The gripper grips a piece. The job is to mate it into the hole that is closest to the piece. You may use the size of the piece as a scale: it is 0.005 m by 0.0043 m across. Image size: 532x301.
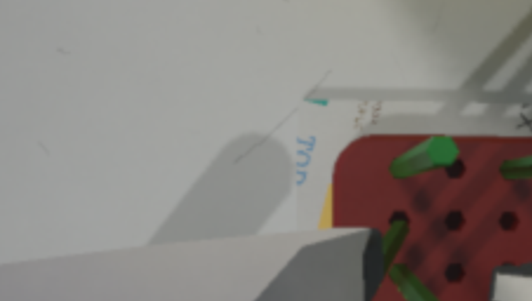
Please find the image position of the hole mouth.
[399, 221]
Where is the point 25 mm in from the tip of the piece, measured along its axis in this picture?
[385, 253]
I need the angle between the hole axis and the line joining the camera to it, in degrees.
5.2°
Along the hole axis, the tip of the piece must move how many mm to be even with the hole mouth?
Unclear from nearly end-on: about 0 to 14 mm. A look from the side would help.
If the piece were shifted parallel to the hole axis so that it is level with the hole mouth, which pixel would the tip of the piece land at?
[398, 228]
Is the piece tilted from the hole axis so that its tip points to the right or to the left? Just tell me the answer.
right
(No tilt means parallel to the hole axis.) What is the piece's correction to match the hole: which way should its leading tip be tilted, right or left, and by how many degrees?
Left, 11.8 degrees
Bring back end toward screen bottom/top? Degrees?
Toward screen top, 8.7°
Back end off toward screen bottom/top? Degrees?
Toward screen bottom, 8.7°
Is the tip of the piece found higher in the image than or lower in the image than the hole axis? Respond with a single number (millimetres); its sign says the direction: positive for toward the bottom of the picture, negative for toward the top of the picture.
1.7
